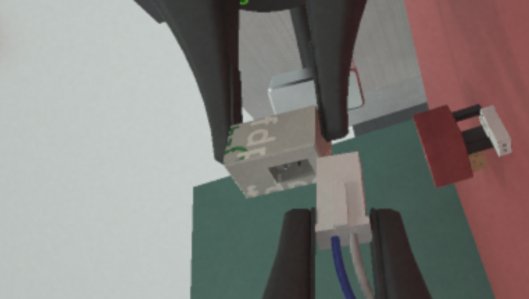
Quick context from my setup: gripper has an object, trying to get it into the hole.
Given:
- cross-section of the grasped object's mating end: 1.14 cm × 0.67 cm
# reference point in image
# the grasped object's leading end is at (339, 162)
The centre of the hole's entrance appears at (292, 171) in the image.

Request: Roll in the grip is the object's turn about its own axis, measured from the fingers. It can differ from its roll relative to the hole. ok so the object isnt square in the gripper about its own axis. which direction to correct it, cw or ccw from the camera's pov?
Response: cw
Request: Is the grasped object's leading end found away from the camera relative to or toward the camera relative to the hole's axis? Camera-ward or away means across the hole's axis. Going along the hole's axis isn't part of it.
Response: Toward
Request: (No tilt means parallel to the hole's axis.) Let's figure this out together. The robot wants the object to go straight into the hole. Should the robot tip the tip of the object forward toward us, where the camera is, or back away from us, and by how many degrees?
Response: Forward toward us, 3 degrees.
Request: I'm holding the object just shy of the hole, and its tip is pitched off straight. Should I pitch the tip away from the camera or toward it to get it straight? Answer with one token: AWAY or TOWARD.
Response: TOWARD
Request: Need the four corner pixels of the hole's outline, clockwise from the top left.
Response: (267, 168), (307, 158), (315, 174), (277, 183)
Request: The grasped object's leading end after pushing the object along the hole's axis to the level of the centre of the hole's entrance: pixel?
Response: (338, 155)
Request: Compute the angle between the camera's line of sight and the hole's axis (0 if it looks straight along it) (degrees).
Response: 50°
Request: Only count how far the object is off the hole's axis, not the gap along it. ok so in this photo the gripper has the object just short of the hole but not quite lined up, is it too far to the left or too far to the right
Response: too far to the right
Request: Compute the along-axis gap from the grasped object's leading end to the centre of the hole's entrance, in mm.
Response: 2.4 mm
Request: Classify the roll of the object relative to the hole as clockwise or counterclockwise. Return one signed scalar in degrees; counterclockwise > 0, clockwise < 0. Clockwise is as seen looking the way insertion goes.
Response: -7
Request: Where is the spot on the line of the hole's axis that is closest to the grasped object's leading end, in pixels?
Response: (291, 177)
